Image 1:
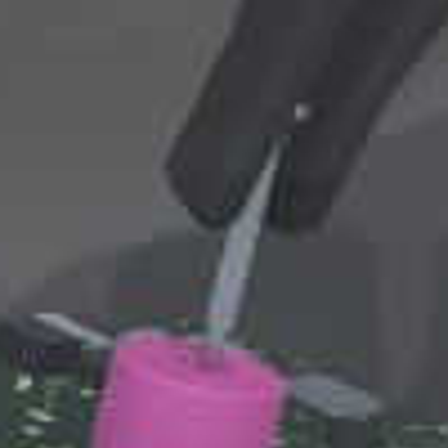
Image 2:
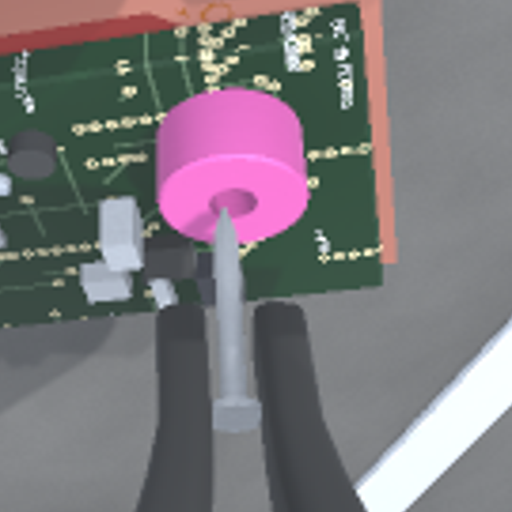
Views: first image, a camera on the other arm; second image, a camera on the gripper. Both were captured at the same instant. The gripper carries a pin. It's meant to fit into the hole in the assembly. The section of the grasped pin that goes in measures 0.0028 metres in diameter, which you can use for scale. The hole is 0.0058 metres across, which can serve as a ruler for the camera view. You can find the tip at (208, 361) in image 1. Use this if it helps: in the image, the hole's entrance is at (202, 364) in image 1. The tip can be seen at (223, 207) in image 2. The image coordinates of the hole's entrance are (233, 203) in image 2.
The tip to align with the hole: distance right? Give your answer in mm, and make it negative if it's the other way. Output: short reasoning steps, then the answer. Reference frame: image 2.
Tip at (223, 207), hole at (233, 203)
Gap along the axis ≈ 0.2 mm
Pushed straight in, it lands at (223, 206)
Its miss has a component of 9.5 px left
Scale that way ≈ 8.49 px/mm
Offset = 9.5 / 8.49 = 1.1 mm
So: 1.1
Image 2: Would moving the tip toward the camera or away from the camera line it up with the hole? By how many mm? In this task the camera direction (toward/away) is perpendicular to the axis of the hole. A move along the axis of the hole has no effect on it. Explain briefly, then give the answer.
Image 2: tip at (223, 207), hole at (233, 203)
Image 1: tip at (208, 361), hole at (202, 364)
Let g be the gap along the axis, d the offset away from image 2's camera, and s the offset to the right in image 2
s ≈ -1.1 mm
In image 2 it looks 0.4 mm out along the axis: 0.8 g + 0.6 d = 0.4
In image 1 it looks 0.5 mm across the axis (right is positive): -0.69 d - 0.72 s = 0.5
Solving: g = 0.2 mm, d = 0.4 mm
So: Toward, 0.4 mm
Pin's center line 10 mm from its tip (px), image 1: (234, 266)
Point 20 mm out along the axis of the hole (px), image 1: (253, 173)
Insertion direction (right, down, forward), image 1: [-0.26, 0.97, 0.00]
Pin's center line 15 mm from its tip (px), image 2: (229, 315)
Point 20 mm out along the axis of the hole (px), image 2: (242, 351)
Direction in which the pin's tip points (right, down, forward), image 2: [0.00, -0.79, 0.61]
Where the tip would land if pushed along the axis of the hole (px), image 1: (208, 363)
